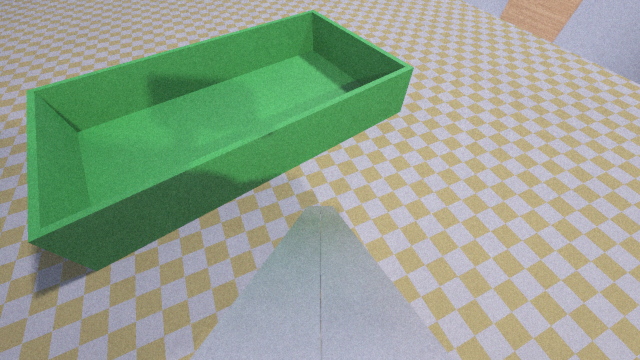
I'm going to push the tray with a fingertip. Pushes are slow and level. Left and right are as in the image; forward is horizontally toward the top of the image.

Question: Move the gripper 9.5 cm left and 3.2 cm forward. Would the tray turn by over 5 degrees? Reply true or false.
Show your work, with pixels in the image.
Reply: The push goes from (320, 216) to (164, 170).
In the image, it goes mostly left.
The center of mass is at (239, 110).
The push's line passes below the center of mass.
Pushing left, below the center of mass, turns it clockwise.
Answer: true

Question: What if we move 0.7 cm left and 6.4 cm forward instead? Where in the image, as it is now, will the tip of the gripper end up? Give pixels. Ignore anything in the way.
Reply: (310, 133)

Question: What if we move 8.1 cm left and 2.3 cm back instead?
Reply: (150, 259)

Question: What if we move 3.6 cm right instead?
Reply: (387, 216)

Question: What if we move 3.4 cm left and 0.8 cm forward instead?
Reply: (259, 203)

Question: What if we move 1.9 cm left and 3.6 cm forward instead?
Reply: (288, 164)

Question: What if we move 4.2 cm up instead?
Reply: (319, 166)

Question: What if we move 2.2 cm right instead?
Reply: (360, 216)
